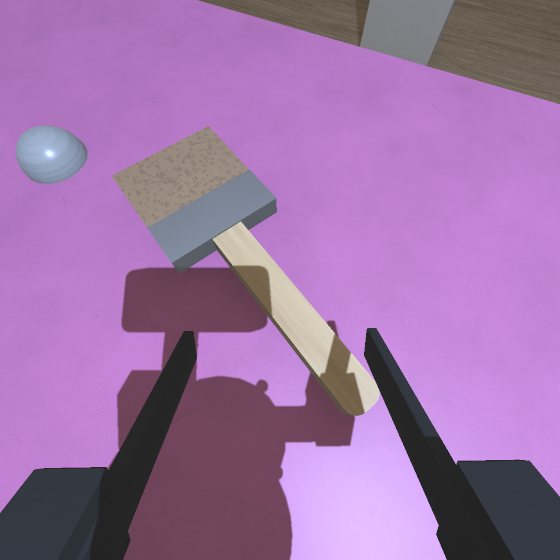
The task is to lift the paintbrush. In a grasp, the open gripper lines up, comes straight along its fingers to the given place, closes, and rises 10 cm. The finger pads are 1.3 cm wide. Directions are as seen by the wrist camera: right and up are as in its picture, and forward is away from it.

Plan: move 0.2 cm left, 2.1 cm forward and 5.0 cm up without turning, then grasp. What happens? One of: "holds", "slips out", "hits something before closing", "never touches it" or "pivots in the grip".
never touches it
